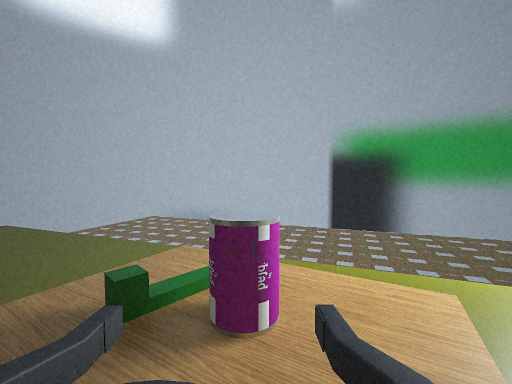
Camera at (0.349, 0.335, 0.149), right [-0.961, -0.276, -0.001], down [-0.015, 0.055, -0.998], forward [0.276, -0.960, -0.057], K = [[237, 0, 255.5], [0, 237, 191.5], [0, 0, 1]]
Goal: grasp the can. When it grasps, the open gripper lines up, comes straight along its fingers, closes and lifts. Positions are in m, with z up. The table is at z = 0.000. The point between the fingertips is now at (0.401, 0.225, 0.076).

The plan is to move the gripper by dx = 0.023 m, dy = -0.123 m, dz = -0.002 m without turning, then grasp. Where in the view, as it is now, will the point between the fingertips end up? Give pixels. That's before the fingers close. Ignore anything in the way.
(249, 250)

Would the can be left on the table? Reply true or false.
false

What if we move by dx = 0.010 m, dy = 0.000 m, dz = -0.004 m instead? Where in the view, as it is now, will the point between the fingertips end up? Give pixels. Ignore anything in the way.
(202, 323)

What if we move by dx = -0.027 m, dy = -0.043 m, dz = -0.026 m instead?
(284, 326)

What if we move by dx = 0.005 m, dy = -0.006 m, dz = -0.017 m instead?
(216, 341)

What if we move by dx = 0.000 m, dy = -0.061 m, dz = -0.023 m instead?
(252, 303)
